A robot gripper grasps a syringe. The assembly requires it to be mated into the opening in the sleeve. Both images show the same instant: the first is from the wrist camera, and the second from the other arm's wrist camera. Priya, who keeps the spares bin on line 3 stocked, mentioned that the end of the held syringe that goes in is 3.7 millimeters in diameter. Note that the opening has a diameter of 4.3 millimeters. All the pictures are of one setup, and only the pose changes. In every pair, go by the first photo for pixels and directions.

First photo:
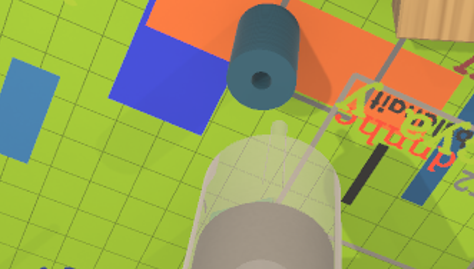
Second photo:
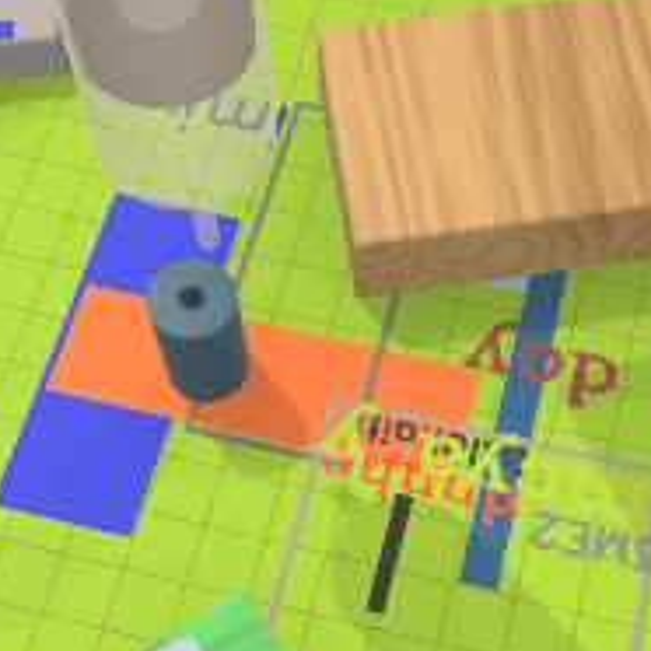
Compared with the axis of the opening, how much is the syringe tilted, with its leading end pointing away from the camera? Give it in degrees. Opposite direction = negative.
+3
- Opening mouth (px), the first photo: x=261, y=80

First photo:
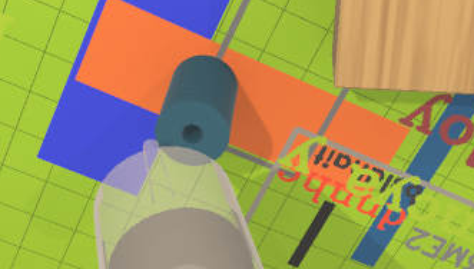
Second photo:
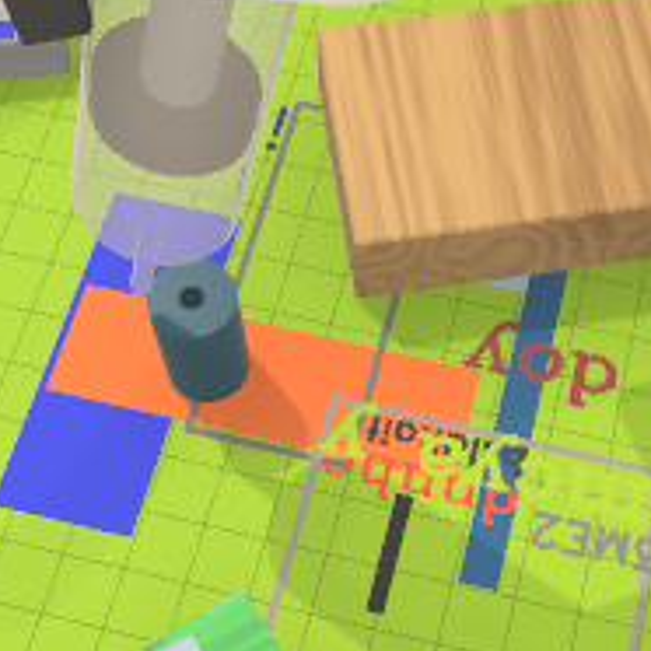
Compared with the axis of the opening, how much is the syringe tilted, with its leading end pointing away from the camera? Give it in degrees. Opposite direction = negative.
+6
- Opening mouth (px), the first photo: x=192, y=134
